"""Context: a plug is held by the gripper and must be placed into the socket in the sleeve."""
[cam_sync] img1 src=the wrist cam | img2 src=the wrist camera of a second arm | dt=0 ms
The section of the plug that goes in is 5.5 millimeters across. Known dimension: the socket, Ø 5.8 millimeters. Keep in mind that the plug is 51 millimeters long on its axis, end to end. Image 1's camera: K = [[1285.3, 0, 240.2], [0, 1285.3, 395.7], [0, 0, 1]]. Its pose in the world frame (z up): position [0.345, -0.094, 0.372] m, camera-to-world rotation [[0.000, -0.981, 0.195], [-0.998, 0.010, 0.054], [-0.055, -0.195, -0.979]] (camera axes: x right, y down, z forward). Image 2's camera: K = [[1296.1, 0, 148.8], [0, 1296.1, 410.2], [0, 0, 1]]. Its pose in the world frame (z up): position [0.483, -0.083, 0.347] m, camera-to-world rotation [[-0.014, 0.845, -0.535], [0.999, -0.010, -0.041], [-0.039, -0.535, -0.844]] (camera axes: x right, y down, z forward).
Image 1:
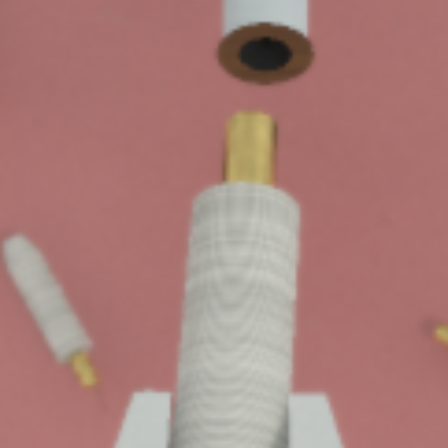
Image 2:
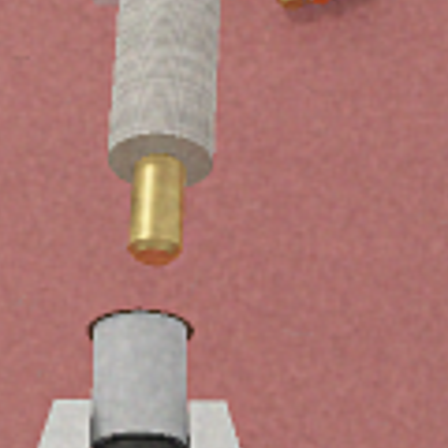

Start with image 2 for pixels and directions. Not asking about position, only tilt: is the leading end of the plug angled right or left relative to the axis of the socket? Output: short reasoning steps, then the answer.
Leading end at (154, 257)
20 mm back along its center line: (164, 88)
If it were straight, that would be at (155, 89)
The difference has a component of 9.5 px right
At about 9.45 px/mm, that's 9.5 / 9.45 = 1.0 mm
Its tail end leans asin(1.0 / 20) = 3° that way, so its leading end points left
Final answer: left

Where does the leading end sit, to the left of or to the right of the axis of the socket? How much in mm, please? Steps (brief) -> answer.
Leading end at (154, 257), socket at (140, 332)
Gap along the axis ≈ 8.3 mm
Pushed straight in, it lands at (154, 333)
Its miss has a component of 13.7 px right
Scale that way ≈ 10.2 px/mm
Offset = 13.7 / 10.2 = 1.3 mm
Final answer: right, 1.3 mm
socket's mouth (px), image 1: (265, 54)
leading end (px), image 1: (252, 120)
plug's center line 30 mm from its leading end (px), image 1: (234, 382)
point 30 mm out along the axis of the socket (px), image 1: (264, 304)
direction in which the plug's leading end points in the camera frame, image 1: [0.06, -0.92, 0.39]
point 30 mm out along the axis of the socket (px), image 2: (142, 74)
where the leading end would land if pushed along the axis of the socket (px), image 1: (252, 56)
